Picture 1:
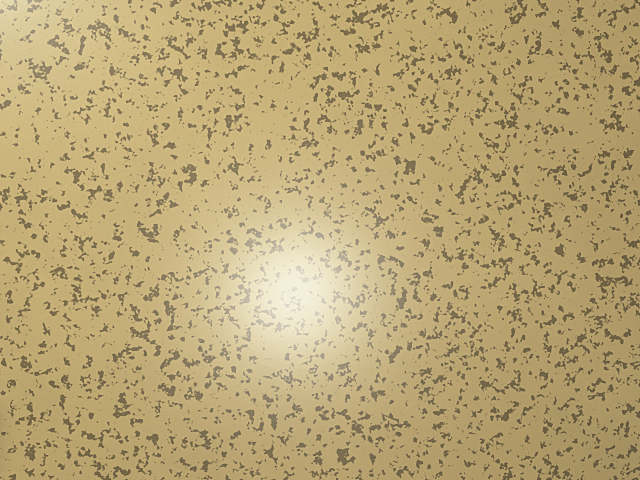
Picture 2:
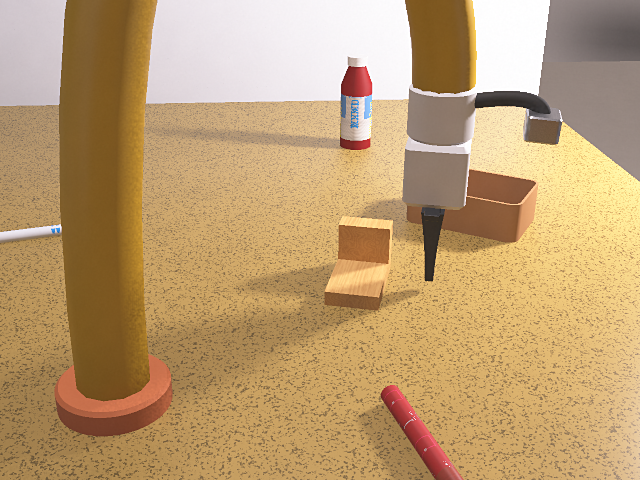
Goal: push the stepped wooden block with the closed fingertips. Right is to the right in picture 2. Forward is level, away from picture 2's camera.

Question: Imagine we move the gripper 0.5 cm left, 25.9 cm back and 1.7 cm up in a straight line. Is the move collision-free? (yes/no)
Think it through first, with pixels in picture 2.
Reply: Path of the gripper's tip: (429, 279) to (468, 429)
Height above the table: 1.0 cm to 2.6 cm
Nothing is in the way.
Answer: yes
